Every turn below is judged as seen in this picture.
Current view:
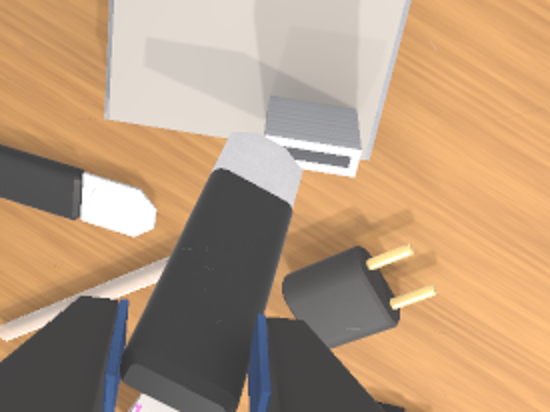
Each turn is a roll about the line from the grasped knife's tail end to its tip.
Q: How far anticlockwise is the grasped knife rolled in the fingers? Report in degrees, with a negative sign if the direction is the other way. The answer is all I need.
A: -18

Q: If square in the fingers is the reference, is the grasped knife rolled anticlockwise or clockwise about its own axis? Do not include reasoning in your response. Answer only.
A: Clockwise
